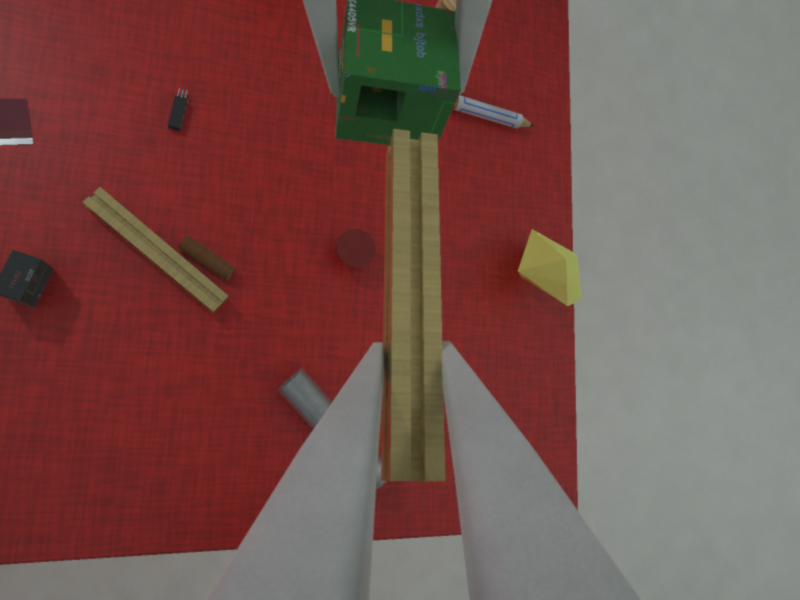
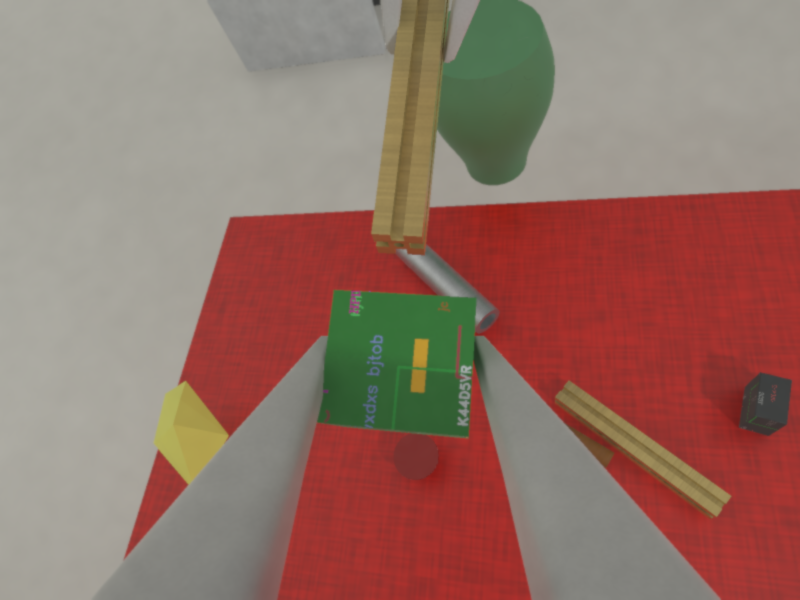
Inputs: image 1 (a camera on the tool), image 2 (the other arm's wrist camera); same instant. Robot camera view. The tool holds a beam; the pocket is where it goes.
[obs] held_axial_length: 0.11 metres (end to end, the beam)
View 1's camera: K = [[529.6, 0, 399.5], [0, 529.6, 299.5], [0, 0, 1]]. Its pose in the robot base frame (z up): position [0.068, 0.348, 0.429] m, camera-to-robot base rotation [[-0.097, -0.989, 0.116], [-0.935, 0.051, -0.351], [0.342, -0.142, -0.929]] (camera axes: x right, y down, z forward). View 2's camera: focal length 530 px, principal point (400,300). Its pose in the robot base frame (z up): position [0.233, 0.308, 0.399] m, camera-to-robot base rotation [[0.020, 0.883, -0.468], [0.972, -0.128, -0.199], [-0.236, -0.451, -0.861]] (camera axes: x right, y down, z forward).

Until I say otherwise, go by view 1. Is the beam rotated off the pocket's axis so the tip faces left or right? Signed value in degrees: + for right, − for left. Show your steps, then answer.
Tip at (410,145)
50 mm back along its center line: (411,279)
If it were straight, that would be at (413,278)
The difference has a component of 2.2 px left
At about 3.17 px/mm, that's 2.2 / 3.17 = 0.7 mm
Its tail end leans asin(0.7 / 50) = 1° that way, so its tip points right
Answer: +1
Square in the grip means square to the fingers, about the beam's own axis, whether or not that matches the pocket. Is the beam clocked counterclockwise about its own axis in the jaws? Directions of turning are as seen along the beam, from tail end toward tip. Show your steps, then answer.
Across its tip, its midline runs from (389,142) to (431,147)
Square in the fingers, that would run from (389,145) to (432,144)
So it's rolled about 13° clockwise
Answer: No
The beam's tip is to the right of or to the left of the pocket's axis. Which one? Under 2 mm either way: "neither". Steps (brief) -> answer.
Tip at (410,145), pocket at (380,104)
Gap along the axis ≈ 18.0 mm
Pushed straight in, it lands at (410,103)
Its miss has a component of 30.0 px right
Scale that way ≈ 2.78 px/mm
Offset = 30.0 / 2.78 = 10.8 mm
Answer: Right
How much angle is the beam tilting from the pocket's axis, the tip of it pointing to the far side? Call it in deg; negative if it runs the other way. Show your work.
Tip at (410,145)
50 mm back along its center line: (411,279)
If it were straight, that would be at (413,278)
The difference has a component of 1.5 px to the far side
At about 1.23 px/mm, that's 1.5 / 1.23 = 1.2 mm
Its tail end leans asin(1.2 / 50) = 1° that way, so its tip points to the near side
Answer: -1
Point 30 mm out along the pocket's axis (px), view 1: (379,175)
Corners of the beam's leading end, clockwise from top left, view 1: (393,128), (437,134), (426,159), (385,154)
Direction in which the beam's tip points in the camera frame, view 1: [0.00, -0.95, 0.33]
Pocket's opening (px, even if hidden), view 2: (429,305)
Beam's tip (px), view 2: (399,245)
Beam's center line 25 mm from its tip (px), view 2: (407,172)
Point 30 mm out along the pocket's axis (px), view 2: (436,213)
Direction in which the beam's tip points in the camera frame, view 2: [-0.10, 0.96, -0.28]
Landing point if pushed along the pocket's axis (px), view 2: (393,301)
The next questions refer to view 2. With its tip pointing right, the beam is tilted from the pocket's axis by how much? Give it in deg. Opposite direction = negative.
-1
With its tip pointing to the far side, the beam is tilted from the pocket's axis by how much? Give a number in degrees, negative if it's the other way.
-1
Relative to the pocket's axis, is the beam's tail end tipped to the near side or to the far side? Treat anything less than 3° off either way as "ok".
ok
